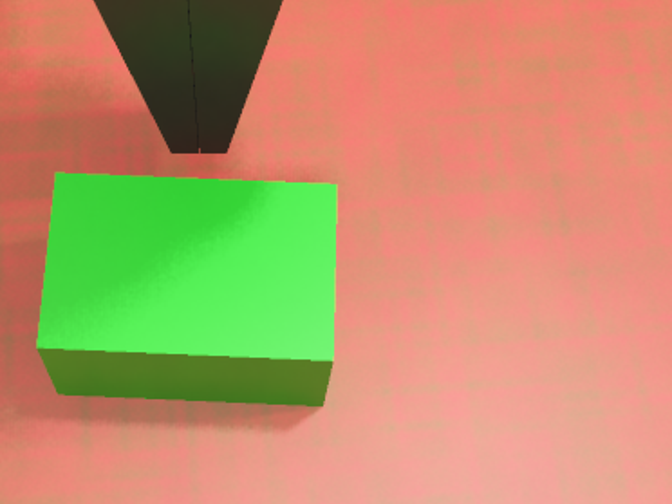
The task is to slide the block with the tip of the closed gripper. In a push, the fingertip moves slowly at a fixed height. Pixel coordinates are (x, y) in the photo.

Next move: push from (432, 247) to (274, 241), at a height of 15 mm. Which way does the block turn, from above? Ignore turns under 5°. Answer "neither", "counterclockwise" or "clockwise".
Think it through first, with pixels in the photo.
In the photo, it goes mostly left.
The center of mass is at (193, 292).
The push's line passes above the center of mass.
Pushing left, above the center of mass, turns it counterclockwise.
Answer: counterclockwise
